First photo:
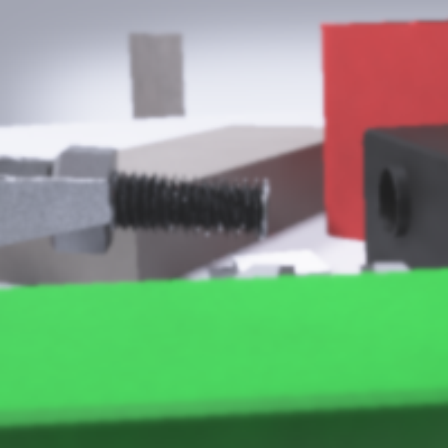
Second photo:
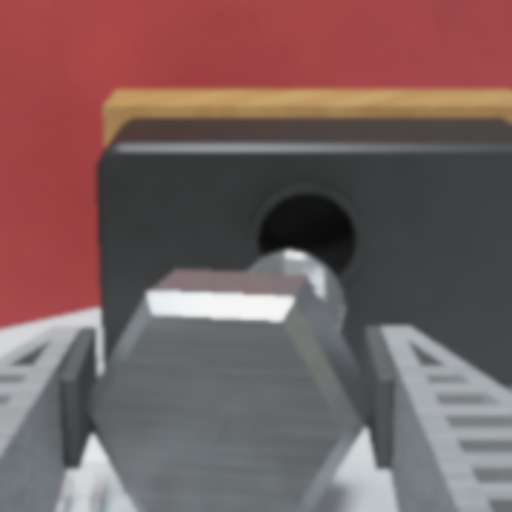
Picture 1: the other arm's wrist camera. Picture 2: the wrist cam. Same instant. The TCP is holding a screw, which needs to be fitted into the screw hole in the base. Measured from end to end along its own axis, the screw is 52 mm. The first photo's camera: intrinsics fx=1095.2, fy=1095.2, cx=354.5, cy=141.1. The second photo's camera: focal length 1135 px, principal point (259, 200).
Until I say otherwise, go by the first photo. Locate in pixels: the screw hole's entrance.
(387, 200)
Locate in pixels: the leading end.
(267, 209)
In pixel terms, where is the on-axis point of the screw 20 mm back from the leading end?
(188, 204)
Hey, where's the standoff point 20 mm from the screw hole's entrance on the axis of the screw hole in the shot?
(312, 205)
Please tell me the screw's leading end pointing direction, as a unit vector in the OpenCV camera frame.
[0.99, 0.07, 0.10]
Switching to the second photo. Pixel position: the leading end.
(291, 305)
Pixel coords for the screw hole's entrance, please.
(307, 240)
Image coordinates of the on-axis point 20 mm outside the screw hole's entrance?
(312, 276)
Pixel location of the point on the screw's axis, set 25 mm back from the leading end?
(262, 351)
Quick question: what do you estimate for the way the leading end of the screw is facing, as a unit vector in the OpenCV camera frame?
[0.17, -0.13, 0.98]
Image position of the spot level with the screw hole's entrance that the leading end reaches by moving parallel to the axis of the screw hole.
(286, 245)
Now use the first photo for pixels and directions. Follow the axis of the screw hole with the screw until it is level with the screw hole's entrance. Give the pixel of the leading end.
(383, 201)
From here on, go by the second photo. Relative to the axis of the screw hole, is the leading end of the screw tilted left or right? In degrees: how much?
9 degrees right
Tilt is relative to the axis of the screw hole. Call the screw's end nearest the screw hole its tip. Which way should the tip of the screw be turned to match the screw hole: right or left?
Left
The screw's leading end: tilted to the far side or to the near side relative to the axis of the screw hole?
far side
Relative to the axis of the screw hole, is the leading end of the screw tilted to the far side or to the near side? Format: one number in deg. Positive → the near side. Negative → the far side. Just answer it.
-7
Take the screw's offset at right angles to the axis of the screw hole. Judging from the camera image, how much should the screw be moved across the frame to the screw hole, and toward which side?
4 mm toward the right
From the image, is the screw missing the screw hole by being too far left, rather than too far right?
Yes
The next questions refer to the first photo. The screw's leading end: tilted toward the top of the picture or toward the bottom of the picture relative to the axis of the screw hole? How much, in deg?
8 degrees down
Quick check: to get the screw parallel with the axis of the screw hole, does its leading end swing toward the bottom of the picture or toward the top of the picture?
up
